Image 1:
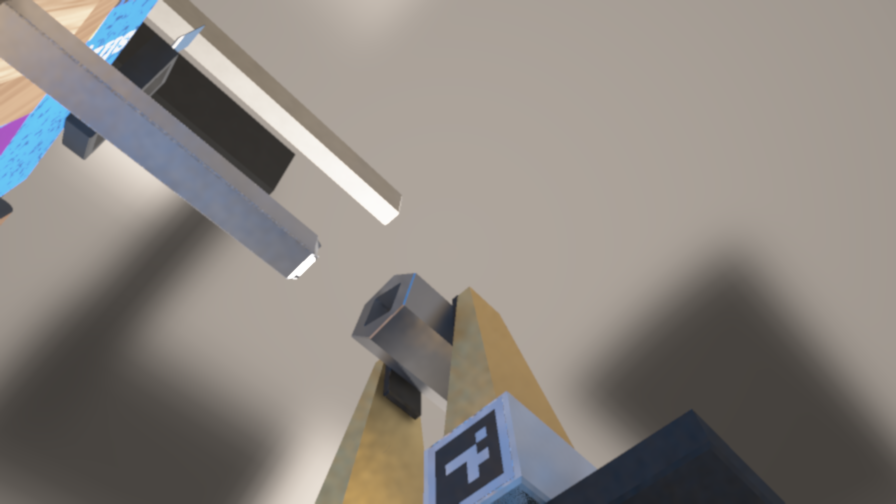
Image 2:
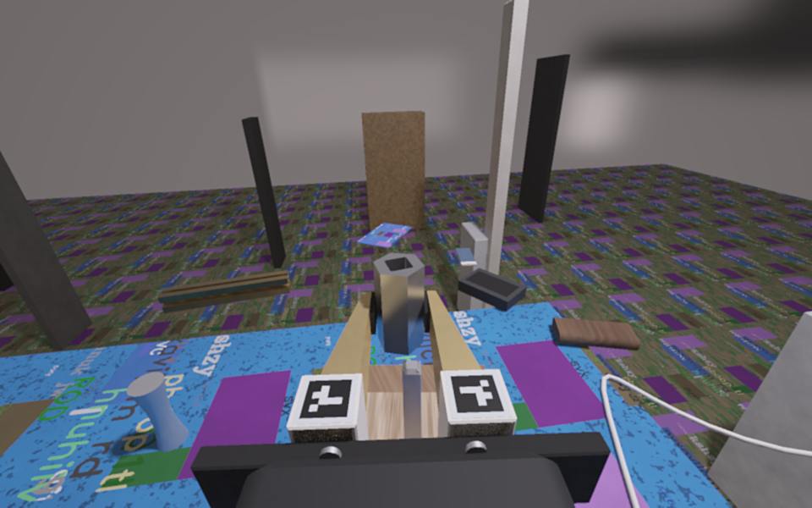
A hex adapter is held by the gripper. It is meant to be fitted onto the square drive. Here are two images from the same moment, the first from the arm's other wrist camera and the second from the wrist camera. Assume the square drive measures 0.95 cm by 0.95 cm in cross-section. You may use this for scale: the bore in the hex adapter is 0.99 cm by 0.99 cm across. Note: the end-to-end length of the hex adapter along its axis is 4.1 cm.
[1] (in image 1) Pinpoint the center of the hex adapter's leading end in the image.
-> [382, 304]
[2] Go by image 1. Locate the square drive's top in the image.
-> [309, 262]
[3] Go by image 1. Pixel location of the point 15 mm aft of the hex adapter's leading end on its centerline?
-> [427, 341]
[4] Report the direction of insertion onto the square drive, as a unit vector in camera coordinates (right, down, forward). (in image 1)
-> [-0.69, -0.62, -0.37]
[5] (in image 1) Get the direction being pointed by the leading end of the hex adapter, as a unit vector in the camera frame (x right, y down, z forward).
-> [-0.68, -0.64, -0.35]
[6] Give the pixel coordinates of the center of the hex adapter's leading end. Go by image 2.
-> [400, 340]
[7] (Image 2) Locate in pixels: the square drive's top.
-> [411, 364]
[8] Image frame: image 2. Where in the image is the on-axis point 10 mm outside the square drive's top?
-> [411, 349]
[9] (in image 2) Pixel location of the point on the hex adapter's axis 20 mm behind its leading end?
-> [399, 305]
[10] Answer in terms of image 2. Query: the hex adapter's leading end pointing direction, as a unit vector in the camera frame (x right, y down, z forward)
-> [0.01, 0.89, 0.46]
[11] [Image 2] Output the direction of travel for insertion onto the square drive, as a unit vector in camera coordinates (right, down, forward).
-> [0.02, 0.90, 0.44]
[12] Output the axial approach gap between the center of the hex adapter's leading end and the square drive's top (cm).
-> 1.86 cm
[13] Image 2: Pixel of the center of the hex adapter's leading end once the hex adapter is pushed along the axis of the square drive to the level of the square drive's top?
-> [401, 369]
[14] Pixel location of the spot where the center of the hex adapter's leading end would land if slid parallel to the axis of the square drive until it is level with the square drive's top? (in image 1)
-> [321, 255]
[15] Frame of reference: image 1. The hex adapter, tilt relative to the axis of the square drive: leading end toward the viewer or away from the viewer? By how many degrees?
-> Away, 1 degree
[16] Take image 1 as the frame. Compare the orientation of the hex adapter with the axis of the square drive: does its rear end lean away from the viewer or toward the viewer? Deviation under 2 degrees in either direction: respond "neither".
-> neither
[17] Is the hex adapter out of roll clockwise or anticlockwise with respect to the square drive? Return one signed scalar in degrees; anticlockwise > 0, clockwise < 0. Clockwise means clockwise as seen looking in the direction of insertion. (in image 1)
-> 21
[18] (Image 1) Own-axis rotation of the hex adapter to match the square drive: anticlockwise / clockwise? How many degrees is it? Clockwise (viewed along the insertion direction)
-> Clockwise, 21 degrees
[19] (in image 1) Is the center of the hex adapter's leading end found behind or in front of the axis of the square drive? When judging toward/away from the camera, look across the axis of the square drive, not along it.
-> In front
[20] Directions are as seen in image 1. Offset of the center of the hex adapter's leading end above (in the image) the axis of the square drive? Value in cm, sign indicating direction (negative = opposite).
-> 0.30
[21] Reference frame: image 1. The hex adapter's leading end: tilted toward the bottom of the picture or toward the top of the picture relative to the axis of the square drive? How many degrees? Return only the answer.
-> Up, 1 degree
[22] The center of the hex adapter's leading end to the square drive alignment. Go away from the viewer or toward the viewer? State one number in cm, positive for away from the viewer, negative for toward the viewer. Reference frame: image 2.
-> 0.33
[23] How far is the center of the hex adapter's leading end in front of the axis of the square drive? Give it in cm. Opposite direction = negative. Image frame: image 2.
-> 0.33
